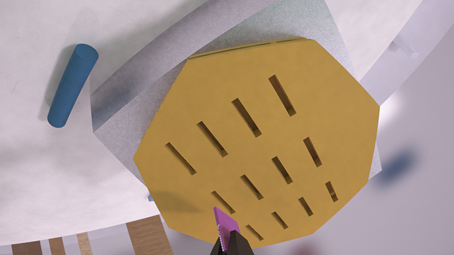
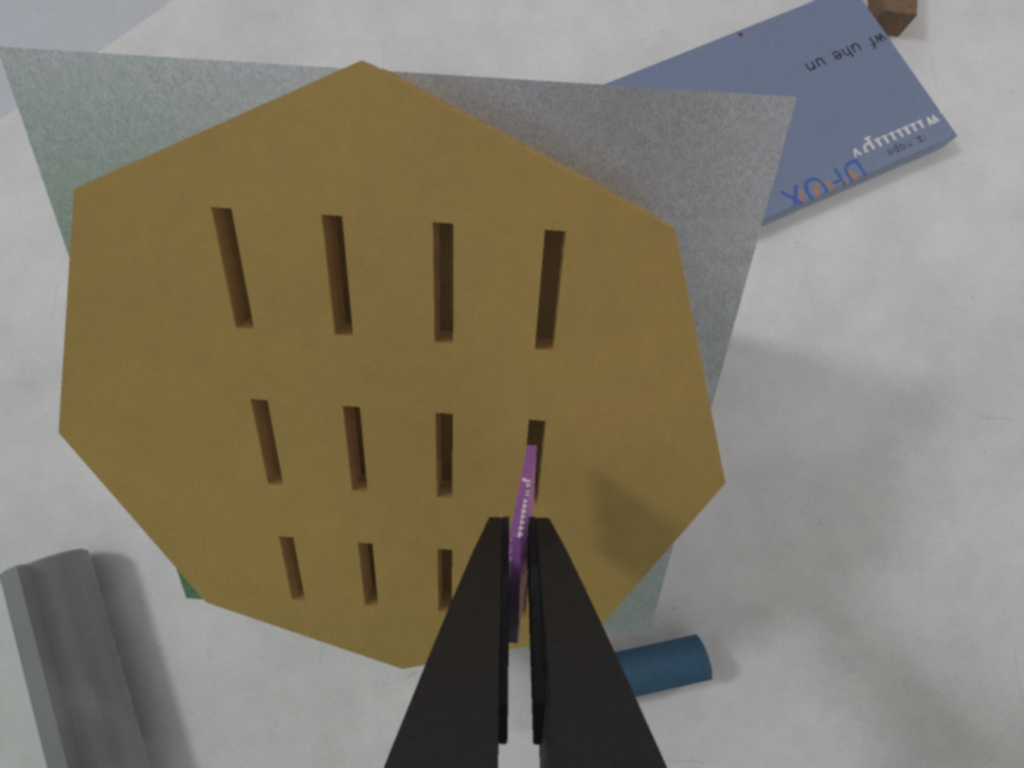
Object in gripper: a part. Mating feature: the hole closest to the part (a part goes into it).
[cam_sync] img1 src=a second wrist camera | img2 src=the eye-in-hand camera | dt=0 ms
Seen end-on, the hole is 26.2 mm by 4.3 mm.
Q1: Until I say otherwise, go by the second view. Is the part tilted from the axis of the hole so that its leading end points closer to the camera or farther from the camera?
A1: Farther

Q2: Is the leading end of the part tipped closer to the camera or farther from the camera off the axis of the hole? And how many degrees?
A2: 6 degrees farther

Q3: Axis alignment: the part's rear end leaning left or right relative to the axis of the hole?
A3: Left

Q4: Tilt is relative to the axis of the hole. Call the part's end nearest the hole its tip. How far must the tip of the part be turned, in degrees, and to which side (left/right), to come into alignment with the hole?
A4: 4 degrees, left

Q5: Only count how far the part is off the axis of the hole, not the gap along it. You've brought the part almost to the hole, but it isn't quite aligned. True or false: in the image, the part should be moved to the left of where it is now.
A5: False

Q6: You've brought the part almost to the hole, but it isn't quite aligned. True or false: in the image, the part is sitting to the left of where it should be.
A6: True

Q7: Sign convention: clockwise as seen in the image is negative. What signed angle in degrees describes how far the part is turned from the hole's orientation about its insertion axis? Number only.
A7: 2

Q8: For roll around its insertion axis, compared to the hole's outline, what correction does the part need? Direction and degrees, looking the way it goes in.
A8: Clockwise 2°
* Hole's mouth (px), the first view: [223, 203]
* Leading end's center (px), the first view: [225, 215]
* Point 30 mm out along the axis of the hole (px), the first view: [226, 238]
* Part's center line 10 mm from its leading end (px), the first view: [228, 227]
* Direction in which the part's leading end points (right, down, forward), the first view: [-0.19, -0.47, 0.86]
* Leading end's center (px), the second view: [529, 490]
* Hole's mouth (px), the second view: [533, 464]
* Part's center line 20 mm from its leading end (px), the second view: [521, 547]
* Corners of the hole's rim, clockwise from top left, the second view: [528, 419], [546, 420], [537, 505], [521, 503]
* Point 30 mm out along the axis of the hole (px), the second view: [531, 553]
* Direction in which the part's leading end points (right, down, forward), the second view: [0.12, -0.36, 0.93]
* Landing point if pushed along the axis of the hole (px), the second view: [530, 462]
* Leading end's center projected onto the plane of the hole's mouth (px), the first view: [224, 203]
